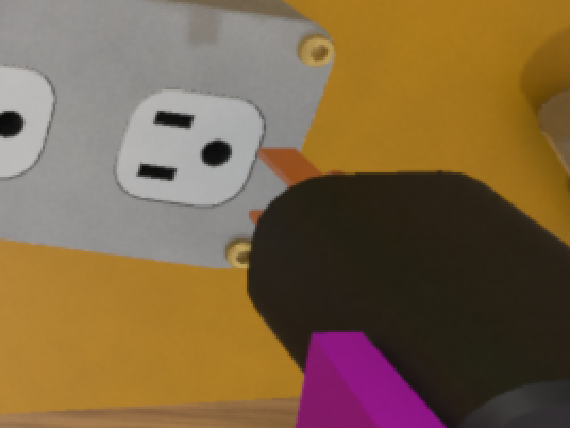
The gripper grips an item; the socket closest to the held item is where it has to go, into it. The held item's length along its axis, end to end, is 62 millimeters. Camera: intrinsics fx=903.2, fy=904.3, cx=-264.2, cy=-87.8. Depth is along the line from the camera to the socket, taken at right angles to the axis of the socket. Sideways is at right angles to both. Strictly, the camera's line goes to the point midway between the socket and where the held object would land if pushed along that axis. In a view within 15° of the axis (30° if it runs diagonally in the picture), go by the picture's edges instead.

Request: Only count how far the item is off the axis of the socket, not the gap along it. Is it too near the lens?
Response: Yes
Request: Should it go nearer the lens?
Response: No
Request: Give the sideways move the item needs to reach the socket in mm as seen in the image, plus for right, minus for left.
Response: -11.2 mm
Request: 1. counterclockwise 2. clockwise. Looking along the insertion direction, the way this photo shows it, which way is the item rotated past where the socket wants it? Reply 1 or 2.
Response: 1
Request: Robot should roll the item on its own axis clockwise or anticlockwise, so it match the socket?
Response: clockwise
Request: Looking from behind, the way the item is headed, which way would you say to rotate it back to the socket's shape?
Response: Clockwise.
